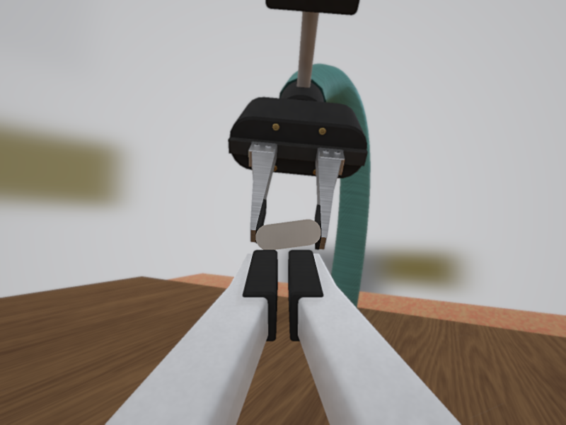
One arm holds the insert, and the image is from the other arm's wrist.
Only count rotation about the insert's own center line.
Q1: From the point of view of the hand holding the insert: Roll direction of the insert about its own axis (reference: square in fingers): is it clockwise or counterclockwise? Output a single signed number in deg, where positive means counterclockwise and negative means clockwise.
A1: -13

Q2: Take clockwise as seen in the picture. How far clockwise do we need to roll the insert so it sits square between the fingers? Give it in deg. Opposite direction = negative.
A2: 13

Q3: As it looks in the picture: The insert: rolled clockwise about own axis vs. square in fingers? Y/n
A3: no

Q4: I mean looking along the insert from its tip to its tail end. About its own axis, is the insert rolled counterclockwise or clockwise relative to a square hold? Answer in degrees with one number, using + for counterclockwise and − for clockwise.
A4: 13

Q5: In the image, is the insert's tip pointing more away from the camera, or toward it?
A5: toward
